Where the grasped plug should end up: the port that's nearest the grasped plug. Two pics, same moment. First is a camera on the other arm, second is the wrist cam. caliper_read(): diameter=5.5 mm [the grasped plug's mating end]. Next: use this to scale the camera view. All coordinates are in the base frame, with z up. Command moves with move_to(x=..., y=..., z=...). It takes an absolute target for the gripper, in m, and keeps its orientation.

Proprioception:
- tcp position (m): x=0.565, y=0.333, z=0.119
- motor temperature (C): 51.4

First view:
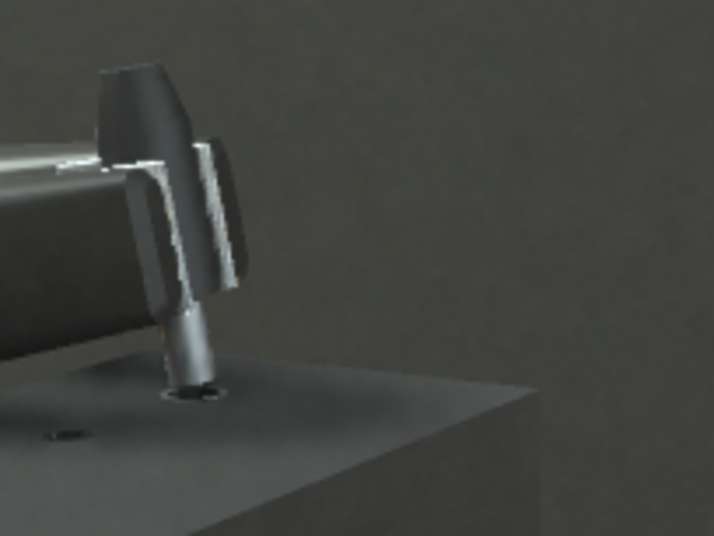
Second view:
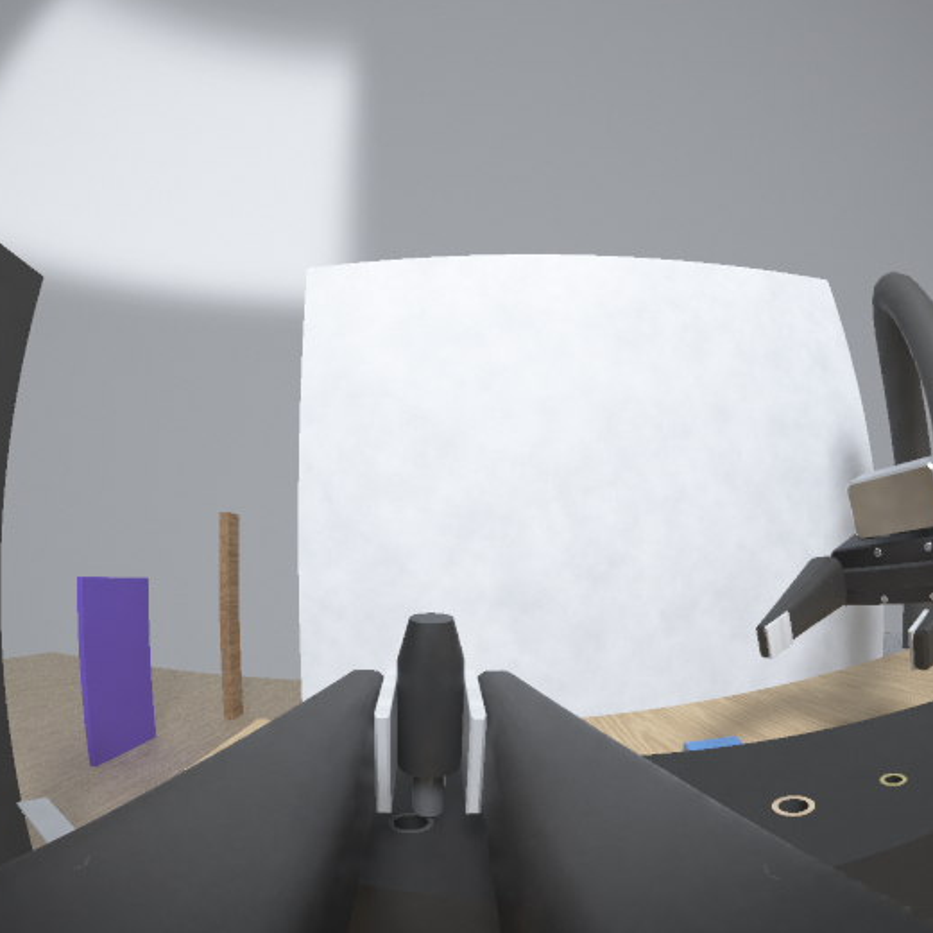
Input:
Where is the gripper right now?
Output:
x=0.565, y=0.333, z=0.119

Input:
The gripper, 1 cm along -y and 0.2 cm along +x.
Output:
move_to(x=0.567, y=0.323, z=0.119)
